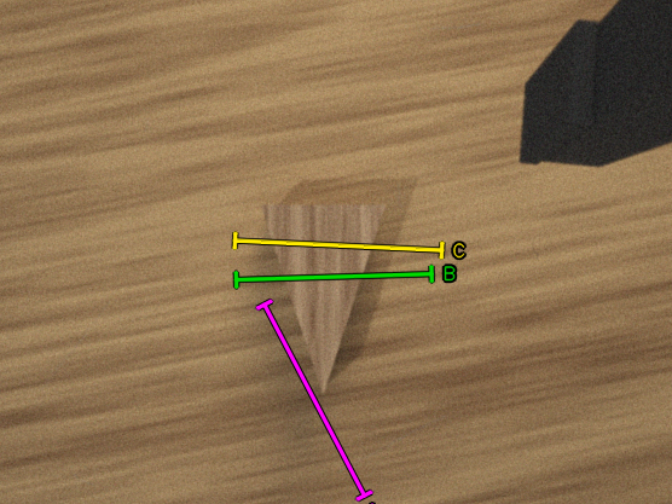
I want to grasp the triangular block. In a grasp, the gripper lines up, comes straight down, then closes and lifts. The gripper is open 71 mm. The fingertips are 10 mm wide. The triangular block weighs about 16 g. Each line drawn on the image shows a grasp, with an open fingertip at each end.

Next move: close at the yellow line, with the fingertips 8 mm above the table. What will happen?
It's held firmly, and lifts cleanly.
